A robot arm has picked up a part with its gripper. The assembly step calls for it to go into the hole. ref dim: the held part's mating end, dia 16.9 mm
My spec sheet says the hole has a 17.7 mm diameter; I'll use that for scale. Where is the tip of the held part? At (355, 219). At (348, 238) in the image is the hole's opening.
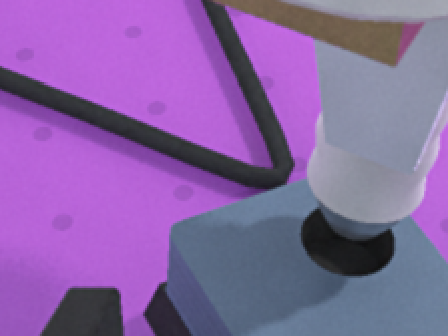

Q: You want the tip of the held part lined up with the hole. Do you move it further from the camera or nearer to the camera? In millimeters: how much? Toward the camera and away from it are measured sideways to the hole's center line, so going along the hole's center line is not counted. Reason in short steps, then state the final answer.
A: Tip at (355, 219), hole at (348, 238)
Gap along the axis ≈ 5.3 mm
Pushed straight in, it lands at (350, 238)
Its miss has a component of 0.9 px further from the camera
Scale that way ≈ 4.06 px/mm
Offset = 0.9 / 4.06 = 0.2 mm
Final answer: Nearer, 0.2 mm
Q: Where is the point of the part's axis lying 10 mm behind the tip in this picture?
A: (365, 181)
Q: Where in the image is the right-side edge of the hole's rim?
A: (394, 251)
